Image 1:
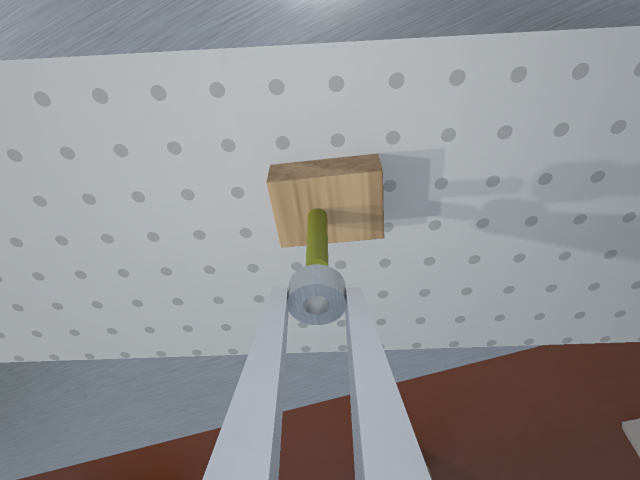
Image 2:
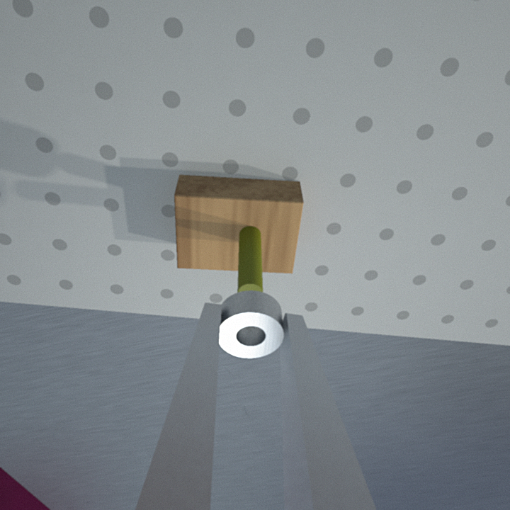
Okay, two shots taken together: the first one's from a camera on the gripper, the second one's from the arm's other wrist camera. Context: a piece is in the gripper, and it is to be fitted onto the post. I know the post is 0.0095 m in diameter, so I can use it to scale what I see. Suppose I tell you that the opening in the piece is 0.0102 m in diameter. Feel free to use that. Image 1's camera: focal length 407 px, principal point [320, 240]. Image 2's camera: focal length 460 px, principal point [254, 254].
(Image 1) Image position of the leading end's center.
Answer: [317, 285]
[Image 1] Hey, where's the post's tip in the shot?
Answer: [317, 267]
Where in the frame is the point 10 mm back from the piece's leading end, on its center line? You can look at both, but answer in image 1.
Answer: [316, 304]
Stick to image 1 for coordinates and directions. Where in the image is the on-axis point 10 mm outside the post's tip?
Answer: [317, 284]
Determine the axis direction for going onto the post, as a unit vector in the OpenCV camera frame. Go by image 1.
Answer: [0.00, -0.61, 0.79]
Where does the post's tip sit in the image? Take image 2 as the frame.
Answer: [250, 293]
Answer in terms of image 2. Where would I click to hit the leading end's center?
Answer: [250, 313]
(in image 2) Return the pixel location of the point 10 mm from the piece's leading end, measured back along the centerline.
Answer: [250, 334]
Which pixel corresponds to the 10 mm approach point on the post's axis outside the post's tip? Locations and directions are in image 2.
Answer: [250, 312]
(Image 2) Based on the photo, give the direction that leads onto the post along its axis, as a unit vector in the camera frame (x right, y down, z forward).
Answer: [-0.01, -0.61, 0.79]
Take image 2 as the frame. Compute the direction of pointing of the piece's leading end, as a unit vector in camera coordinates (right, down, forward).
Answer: [-0.02, -0.61, 0.79]
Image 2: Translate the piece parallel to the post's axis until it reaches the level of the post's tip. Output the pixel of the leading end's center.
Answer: [250, 293]
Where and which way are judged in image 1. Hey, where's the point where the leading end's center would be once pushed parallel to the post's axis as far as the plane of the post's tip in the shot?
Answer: [317, 267]
